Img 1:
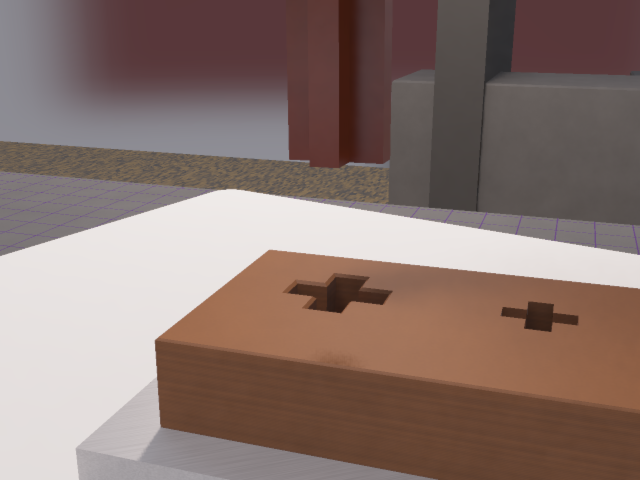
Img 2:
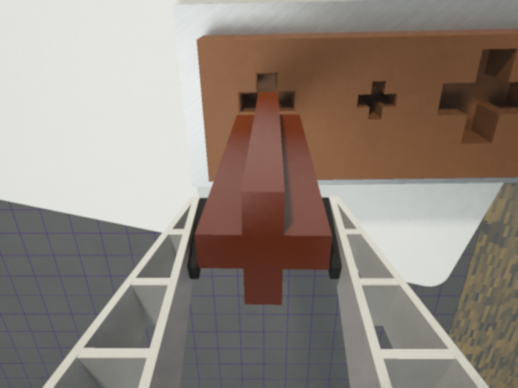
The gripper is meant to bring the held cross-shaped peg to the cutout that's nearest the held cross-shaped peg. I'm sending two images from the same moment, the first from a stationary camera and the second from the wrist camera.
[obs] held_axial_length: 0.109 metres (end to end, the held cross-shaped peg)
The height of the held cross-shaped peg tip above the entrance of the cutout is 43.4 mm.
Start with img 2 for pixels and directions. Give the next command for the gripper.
It's lined up and straight, so guide it straight in.
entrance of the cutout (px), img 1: [337, 291]
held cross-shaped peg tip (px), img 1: [339, 159]
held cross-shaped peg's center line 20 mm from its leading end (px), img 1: [339, 93]
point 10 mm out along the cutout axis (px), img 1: [338, 262]
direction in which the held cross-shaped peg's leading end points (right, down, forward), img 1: [0.01, 0.97, 0.26]
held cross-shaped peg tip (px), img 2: [268, 123]
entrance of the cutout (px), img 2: [267, 102]
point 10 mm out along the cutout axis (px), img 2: [267, 107]
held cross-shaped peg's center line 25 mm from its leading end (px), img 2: [267, 139]
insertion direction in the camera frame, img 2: [0.01, -0.46, 0.89]
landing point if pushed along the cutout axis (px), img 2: [267, 102]
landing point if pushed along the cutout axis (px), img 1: [338, 291]
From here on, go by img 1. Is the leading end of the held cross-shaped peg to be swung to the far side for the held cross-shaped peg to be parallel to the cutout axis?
yes
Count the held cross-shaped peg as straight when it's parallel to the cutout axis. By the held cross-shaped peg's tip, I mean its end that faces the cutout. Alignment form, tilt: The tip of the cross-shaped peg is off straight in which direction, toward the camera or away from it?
The tip is off straight by 2° toward the camera.
